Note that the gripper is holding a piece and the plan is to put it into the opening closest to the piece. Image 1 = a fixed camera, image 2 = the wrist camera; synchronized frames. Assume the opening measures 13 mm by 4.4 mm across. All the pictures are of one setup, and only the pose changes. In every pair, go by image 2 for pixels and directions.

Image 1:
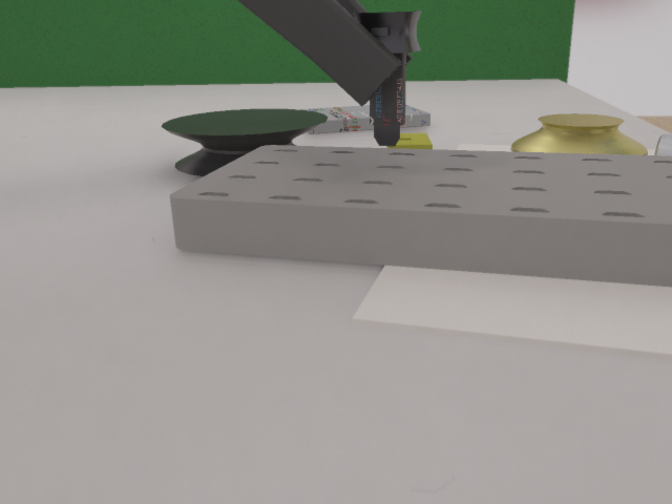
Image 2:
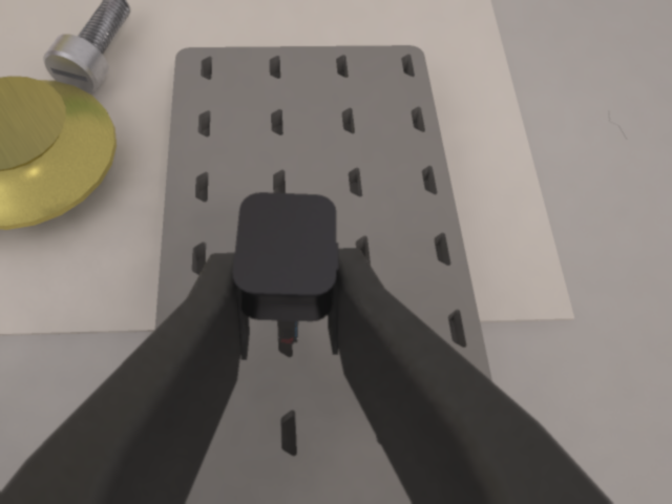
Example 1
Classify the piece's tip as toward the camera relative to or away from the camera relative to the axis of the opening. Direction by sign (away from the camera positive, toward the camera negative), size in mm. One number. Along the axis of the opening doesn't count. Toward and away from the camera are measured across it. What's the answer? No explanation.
-1.1

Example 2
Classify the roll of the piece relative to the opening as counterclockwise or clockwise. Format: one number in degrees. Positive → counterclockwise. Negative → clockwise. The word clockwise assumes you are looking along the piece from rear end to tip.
-5

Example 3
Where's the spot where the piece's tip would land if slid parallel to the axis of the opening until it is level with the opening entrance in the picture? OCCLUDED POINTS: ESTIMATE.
(290, 340)

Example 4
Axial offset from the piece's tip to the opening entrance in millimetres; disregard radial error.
9.5 mm

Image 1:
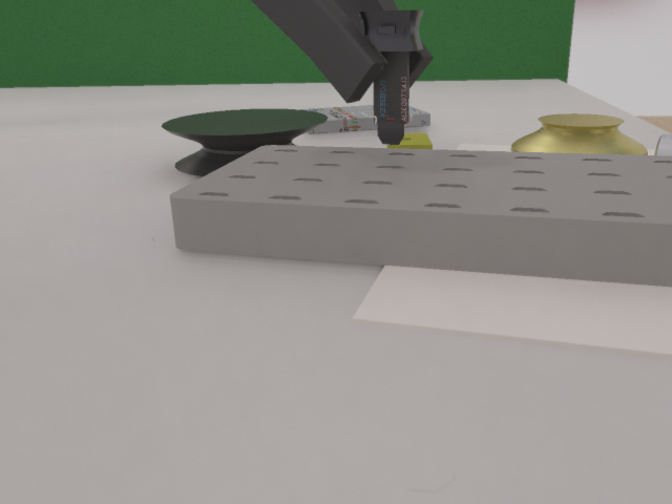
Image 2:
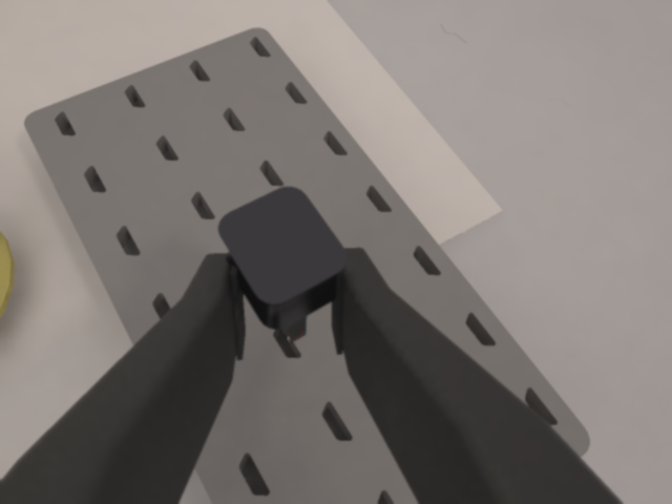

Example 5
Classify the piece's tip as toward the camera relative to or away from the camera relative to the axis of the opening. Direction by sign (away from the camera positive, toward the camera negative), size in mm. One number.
0.5

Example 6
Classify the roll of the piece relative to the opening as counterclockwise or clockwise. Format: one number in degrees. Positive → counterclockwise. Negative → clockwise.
0

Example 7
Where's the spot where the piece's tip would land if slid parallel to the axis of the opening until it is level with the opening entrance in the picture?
(286, 340)

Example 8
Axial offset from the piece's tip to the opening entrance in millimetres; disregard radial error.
10.1 mm

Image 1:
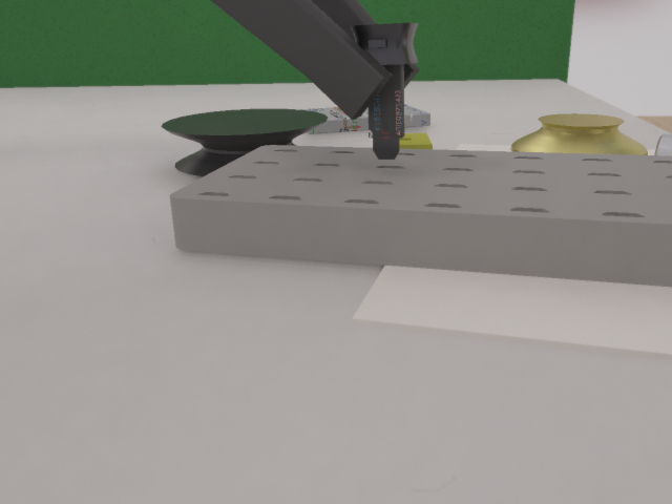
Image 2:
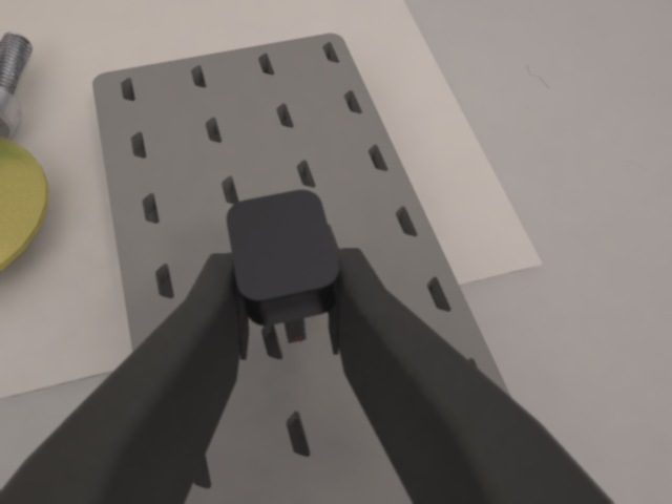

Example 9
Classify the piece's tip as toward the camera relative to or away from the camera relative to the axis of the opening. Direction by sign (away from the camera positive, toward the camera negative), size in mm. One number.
1.0

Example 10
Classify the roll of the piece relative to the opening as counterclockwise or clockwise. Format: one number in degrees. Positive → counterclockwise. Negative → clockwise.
-4

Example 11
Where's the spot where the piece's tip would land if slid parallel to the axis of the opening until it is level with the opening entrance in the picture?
(294, 335)

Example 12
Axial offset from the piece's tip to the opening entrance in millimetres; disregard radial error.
5.0 mm
